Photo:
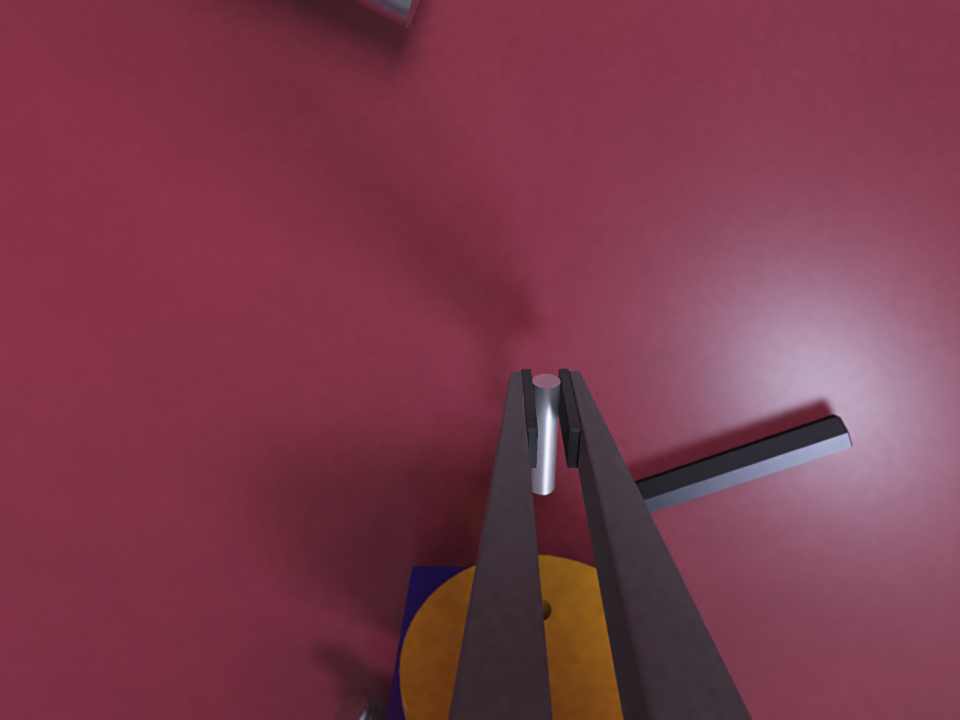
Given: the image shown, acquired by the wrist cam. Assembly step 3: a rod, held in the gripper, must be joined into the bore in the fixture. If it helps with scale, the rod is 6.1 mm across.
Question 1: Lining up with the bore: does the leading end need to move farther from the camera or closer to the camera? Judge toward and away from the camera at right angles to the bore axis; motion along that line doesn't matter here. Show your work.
Leading end at [541, 486], bore at [536, 609]
Gap along the axis ≈ 39.7 mm
Pushed straight in, it lands at [536, 601]
Its miss has a component of 7.4 px farther from the camera
Scale that way ≈ 3.05 px/mm
Offset = 7.4 / 3.05 = 2.4 mm
Answer: Closer

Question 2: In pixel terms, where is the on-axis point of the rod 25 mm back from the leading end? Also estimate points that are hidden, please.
[545, 396]

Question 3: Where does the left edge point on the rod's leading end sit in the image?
[528, 485]

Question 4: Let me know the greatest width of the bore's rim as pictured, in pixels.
30 px

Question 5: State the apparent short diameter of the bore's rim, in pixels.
24 px

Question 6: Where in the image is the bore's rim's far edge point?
[537, 597]

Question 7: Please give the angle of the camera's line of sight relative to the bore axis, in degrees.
40°

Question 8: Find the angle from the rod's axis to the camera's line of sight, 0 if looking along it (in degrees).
50°

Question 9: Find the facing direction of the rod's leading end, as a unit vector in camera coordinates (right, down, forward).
[0.00, 0.87, 0.50]
